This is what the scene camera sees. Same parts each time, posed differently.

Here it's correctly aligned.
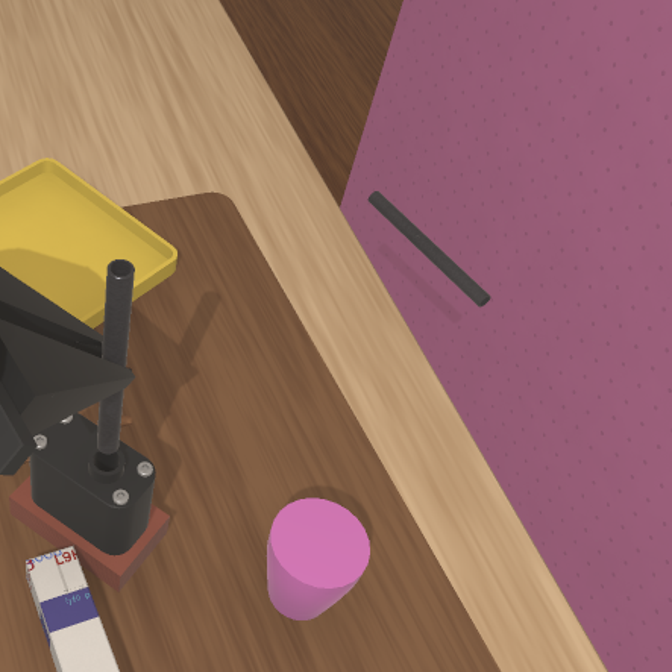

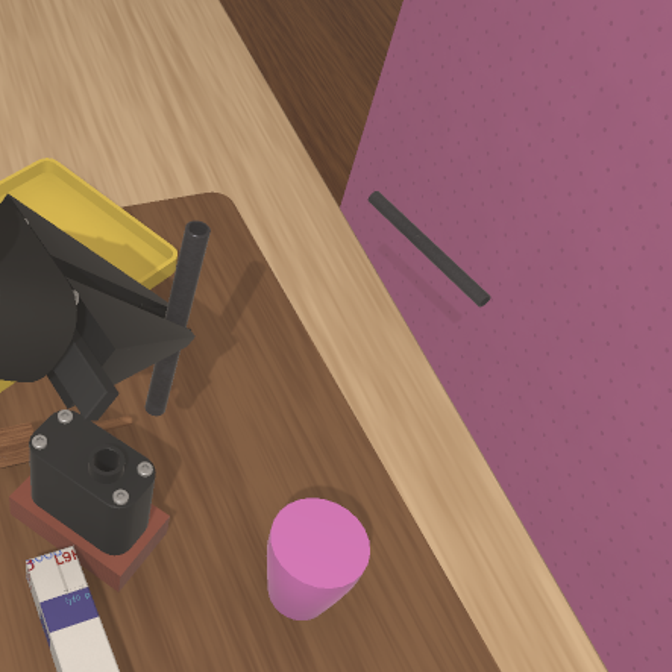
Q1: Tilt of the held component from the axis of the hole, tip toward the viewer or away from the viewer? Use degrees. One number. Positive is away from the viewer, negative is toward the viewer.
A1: -2.9

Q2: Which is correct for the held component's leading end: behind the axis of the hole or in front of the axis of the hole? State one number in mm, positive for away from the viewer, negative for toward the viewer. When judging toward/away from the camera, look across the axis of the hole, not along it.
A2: +25.7

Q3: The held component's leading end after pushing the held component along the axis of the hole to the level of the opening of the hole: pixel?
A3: (154, 410)

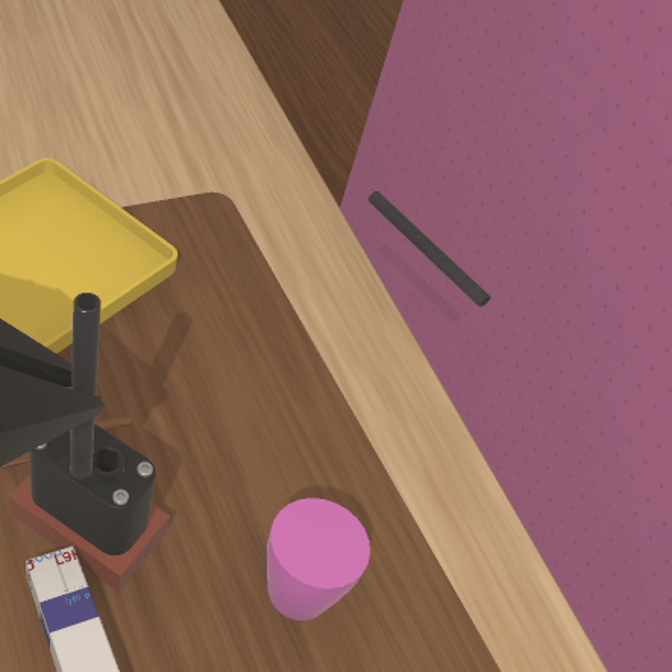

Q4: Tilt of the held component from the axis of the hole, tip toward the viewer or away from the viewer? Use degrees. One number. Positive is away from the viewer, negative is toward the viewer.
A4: 0.0

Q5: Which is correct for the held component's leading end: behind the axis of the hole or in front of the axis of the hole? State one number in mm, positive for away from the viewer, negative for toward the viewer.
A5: -5.1

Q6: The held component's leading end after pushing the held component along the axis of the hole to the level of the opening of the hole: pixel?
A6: (81, 469)

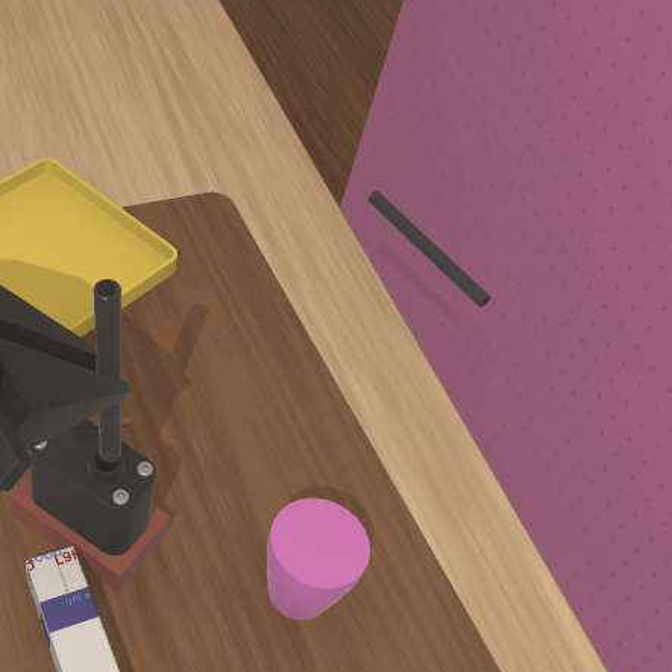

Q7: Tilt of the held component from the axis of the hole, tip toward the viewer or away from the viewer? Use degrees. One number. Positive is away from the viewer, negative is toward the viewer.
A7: +2.0

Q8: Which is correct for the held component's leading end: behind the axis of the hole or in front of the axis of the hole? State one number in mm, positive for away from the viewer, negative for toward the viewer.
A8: +0.8

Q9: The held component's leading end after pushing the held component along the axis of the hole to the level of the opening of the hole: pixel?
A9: (110, 458)

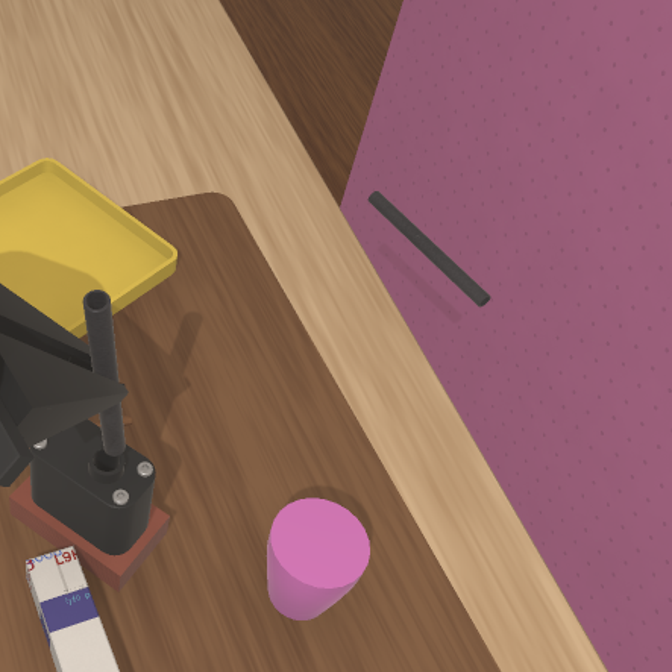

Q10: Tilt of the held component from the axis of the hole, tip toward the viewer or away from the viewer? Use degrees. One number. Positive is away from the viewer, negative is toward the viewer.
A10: +6.8

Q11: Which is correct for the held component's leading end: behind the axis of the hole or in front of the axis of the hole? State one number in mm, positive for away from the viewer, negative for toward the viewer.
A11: +2.8

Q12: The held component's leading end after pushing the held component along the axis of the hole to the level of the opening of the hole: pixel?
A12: (113, 454)

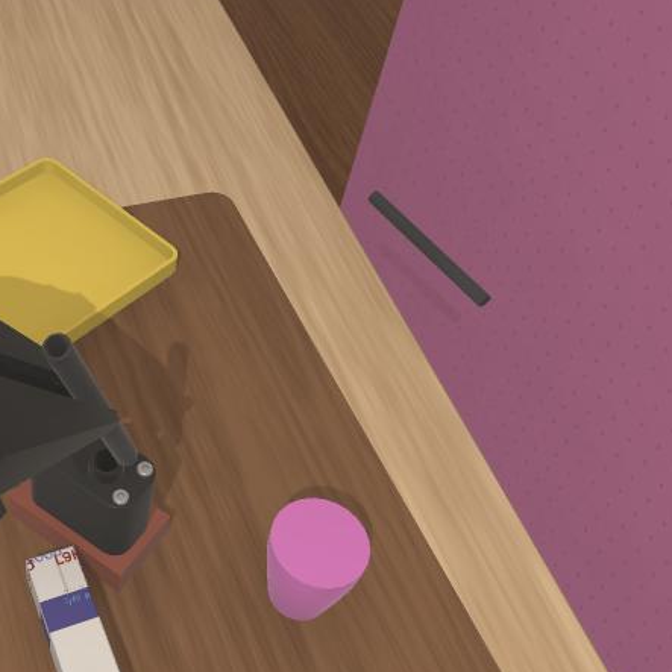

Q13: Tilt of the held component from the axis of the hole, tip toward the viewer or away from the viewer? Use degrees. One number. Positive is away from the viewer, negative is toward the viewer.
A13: +15.9

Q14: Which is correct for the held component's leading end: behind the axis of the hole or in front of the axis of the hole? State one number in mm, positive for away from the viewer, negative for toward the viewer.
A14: -11.1

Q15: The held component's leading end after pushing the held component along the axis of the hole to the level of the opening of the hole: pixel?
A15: (123, 486)

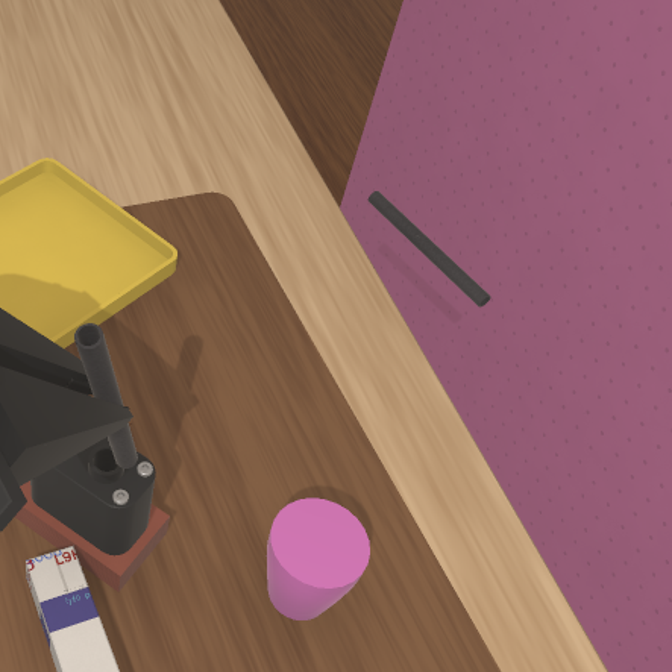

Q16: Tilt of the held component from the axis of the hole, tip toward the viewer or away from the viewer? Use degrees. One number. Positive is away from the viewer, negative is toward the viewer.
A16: +12.3

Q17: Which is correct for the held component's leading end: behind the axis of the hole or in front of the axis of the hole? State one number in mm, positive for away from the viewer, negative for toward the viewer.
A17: -6.6

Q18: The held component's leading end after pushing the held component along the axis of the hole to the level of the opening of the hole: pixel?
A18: (124, 476)
